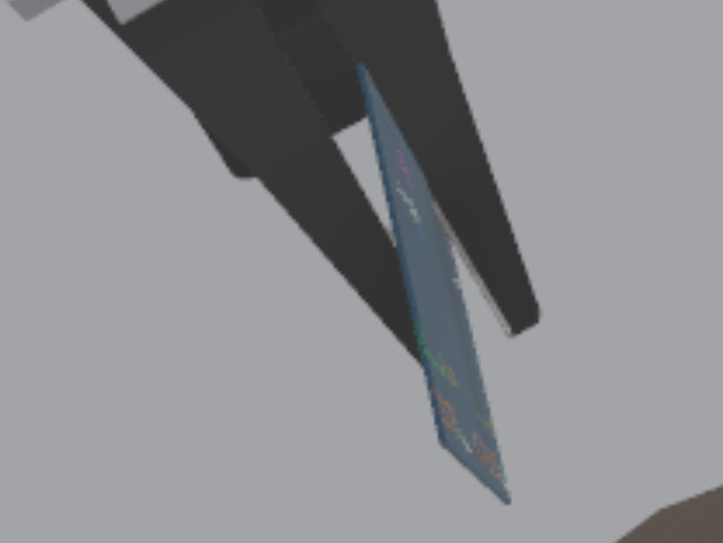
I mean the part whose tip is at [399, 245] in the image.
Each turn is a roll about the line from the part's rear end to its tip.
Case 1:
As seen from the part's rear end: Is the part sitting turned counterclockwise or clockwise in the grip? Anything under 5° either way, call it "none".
Counterclockwise
